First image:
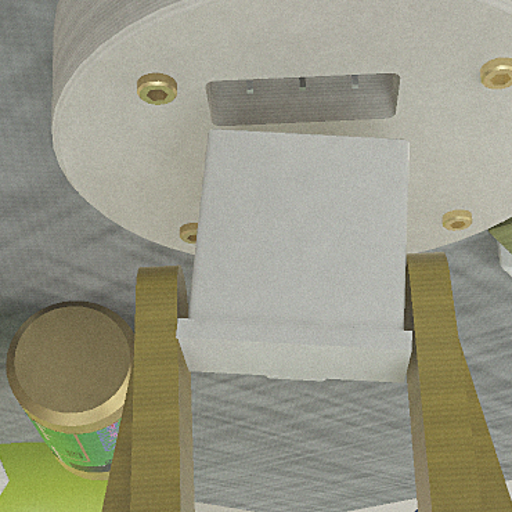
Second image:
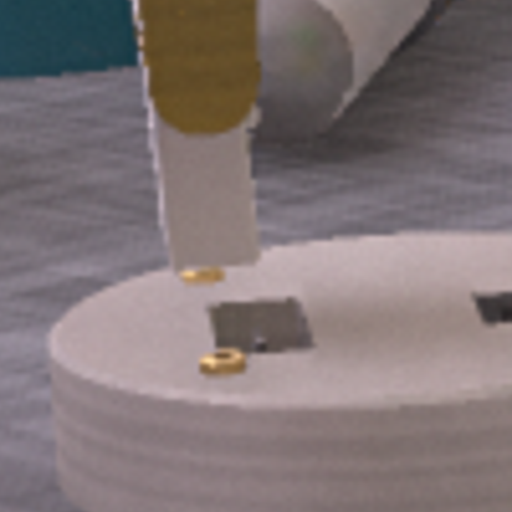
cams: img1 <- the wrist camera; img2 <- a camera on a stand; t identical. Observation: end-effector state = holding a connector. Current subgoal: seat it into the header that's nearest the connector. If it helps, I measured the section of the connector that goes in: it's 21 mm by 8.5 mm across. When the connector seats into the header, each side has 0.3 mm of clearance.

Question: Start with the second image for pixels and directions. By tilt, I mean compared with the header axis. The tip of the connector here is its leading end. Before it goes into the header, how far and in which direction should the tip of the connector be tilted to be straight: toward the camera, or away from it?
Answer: 6.8° toward the camera
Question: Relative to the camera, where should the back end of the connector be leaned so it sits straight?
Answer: Away from the camera
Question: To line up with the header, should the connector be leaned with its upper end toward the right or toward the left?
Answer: Its upper end should be leaned toward the right.
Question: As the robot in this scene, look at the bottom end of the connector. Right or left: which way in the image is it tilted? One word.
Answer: right
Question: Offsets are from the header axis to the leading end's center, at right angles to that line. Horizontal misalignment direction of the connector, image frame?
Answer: left
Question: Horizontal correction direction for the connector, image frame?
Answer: right
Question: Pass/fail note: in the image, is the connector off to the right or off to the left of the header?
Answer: Off to the left
